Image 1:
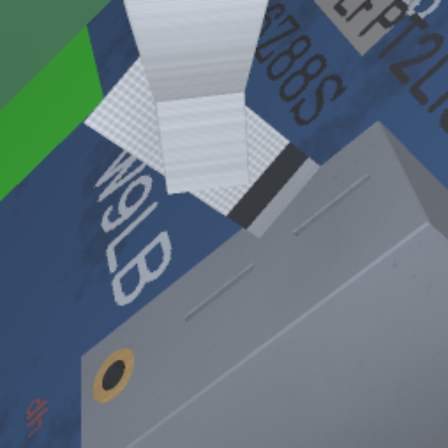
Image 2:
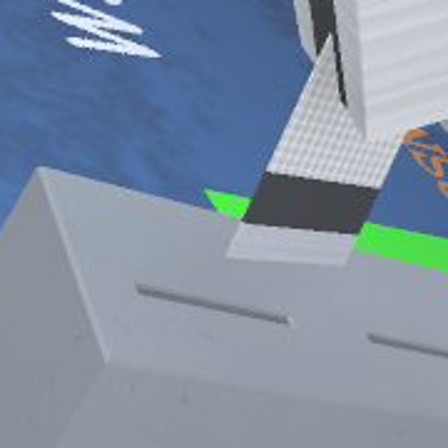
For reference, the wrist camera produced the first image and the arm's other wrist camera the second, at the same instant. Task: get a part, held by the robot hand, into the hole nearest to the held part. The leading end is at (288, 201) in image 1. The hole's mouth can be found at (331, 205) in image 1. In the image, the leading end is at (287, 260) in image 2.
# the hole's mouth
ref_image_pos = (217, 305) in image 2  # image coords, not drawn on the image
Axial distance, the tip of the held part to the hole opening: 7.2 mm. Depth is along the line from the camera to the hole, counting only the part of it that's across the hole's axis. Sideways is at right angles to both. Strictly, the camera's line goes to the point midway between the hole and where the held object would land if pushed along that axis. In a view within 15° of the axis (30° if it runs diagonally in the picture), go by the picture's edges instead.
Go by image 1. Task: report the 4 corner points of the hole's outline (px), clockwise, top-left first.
(293, 231), (367, 174), (369, 178), (295, 236)

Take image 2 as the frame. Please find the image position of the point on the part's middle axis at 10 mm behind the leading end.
(325, 179)

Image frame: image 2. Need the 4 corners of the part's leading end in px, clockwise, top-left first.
(226, 254), (339, 263), (343, 266), (230, 257)

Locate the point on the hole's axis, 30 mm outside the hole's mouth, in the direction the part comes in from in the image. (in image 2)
(359, 80)

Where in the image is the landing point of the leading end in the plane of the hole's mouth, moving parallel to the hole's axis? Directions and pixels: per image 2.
(255, 311)

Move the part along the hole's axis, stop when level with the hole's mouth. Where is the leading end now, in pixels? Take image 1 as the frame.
(312, 221)

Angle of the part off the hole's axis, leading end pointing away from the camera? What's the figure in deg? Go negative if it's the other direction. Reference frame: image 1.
10

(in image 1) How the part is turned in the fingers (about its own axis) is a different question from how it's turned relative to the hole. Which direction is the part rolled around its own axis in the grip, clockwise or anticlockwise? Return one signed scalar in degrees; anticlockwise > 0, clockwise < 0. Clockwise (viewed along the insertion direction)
17

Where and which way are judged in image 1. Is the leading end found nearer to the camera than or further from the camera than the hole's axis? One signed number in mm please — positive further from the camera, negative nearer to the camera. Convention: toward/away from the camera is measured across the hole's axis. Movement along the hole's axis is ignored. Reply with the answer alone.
1.3

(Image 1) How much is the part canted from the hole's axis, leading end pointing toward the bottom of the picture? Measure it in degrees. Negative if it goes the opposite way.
-2

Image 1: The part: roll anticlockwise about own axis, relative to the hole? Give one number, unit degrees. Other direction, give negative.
17

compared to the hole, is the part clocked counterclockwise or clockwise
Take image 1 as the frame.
counterclockwise

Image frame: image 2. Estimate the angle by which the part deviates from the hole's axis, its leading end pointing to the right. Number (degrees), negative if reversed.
7

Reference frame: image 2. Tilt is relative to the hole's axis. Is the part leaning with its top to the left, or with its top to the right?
Top to the left
